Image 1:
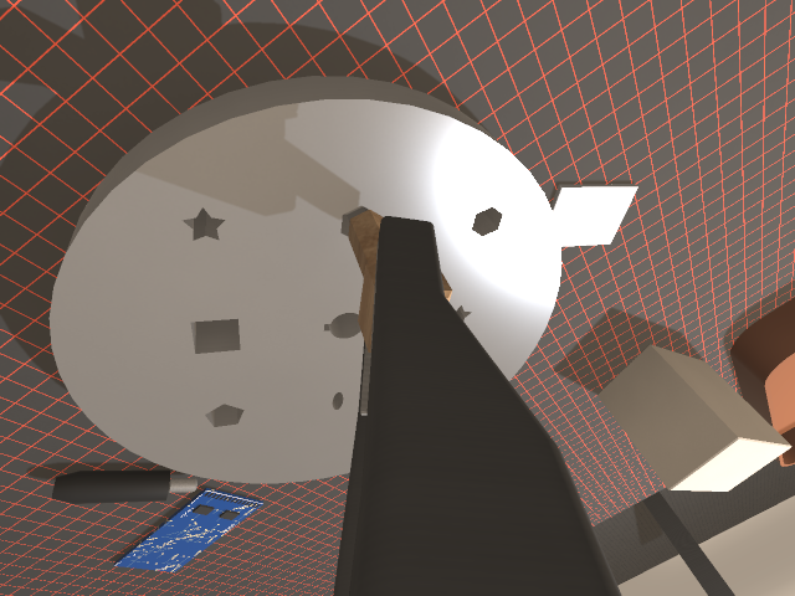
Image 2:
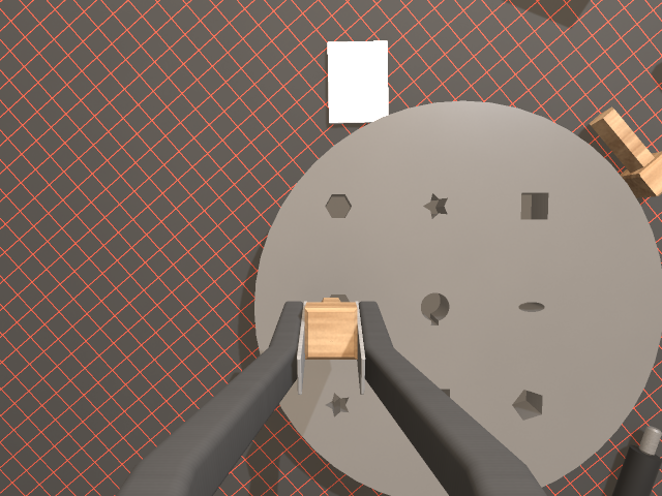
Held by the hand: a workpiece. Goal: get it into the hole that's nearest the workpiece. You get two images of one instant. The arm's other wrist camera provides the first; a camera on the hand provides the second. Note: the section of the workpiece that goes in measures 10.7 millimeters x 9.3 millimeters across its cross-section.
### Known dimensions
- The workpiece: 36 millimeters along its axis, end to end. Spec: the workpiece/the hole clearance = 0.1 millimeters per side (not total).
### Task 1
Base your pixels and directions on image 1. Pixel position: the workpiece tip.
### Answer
(367, 228)
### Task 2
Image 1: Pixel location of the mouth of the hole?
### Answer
(359, 223)
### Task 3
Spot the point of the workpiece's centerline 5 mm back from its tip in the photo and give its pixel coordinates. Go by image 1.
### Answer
(372, 239)
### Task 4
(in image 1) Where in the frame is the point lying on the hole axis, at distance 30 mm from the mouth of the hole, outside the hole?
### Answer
(390, 294)
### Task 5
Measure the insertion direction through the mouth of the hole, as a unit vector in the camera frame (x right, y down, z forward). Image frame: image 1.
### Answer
[-0.28, -0.63, 0.72]
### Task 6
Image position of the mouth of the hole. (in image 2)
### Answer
(338, 307)
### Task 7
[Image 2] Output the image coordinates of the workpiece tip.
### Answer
(331, 310)
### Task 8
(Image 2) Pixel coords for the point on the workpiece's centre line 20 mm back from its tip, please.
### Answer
(331, 322)
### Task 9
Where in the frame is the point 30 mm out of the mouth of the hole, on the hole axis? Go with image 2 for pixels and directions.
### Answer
(339, 324)
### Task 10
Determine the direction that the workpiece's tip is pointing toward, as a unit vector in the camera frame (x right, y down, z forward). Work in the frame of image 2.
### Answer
[0.00, -0.07, 1.00]
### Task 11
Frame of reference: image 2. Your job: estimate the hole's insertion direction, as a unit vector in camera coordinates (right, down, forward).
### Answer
[0.00, -0.07, 1.00]
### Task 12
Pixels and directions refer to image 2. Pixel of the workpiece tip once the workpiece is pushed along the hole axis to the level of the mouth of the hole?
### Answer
(331, 306)
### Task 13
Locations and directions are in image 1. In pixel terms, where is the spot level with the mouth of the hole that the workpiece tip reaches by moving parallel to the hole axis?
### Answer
(361, 214)
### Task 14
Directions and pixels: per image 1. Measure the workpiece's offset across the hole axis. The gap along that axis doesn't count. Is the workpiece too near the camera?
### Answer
Yes
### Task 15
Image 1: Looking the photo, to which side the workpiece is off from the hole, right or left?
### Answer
Right
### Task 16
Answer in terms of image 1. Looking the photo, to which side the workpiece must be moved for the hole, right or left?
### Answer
Left
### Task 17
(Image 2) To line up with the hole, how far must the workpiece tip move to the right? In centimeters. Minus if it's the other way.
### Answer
0.28
